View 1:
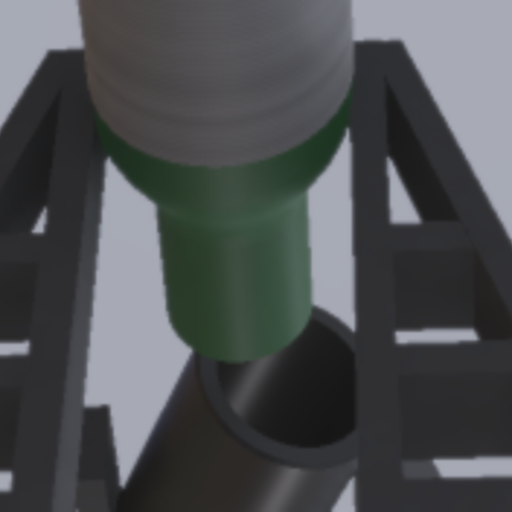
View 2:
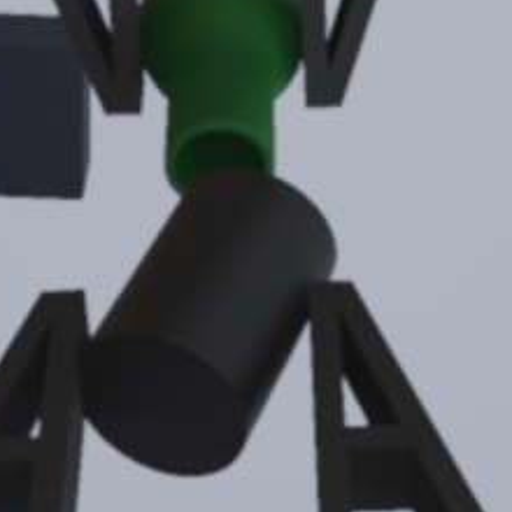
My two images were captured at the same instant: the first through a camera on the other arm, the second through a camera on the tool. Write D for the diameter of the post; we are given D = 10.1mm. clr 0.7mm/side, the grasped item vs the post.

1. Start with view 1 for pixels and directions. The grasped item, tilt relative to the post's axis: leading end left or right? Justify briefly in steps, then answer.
Leading end at (292, 377)
10 mm back along its center line: (249, 455)
If it were straight, that would be at (297, 459)
The difference has a component of 48.0 px left
At about 13.56 px/mm, that's 48.0 / 13.56 = 3.5 mm
Its back end leans asin(3.5 / 10) = 20° that way, so its leading end points right
Answer: Right
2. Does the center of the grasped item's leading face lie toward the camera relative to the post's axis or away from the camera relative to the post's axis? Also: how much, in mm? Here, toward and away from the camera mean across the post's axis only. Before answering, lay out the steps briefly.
View 1: leading end at (292, 377), post at (239, 302)
View 2: leading end at (257, 234), post at (219, 167)
Let g be the gap along the axis, d the offset away from view 1's camera, and s the offset to the right in view 1
s ≈ 3.3 mm
In view 1 it looks 5.5 mm out along the axis: 0.61 g - 0.79 d + 0.01 s = 5.5
In view 2 it looks 5.7 mm out along the axis: 0.6 g + 0.8 d = 5.7
Solving: g = 9.2 mm, d = 0.2 mm
Answer: Away, 0.2 mm
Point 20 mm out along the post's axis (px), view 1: (253, 471)
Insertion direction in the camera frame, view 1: [-0.02, -0.78, -0.63]
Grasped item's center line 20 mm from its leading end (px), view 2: (168, 390)
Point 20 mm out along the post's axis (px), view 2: (217, 316)
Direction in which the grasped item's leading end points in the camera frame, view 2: [0.35, -0.53, 0.77]
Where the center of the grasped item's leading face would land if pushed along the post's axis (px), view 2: (257, 169)
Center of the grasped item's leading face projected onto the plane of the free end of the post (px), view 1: (288, 296)
